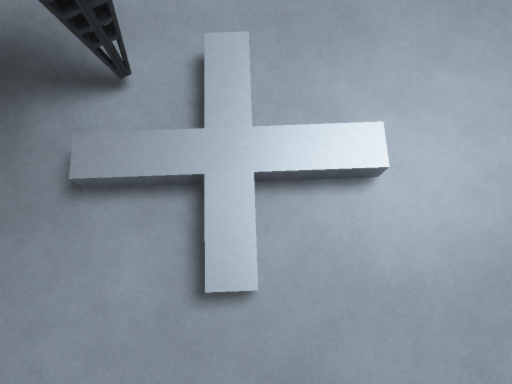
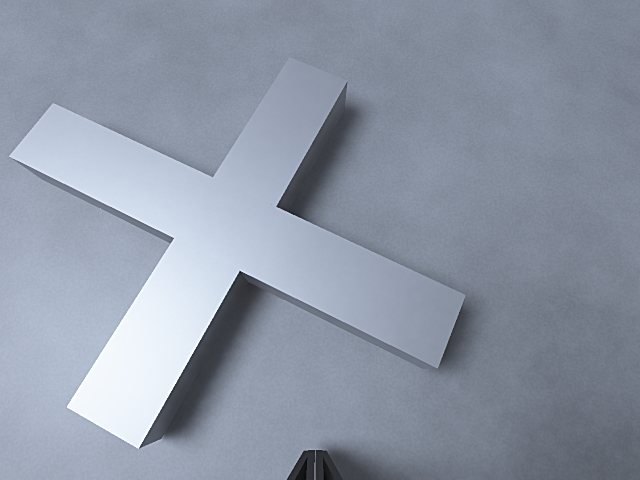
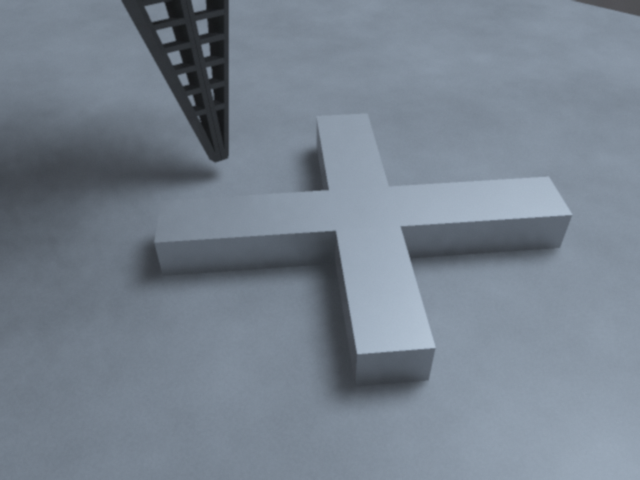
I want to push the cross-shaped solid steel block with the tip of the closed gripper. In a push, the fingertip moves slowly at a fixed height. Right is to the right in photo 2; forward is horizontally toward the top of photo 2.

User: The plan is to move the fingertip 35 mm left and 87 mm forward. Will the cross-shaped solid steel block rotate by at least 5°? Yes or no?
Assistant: No
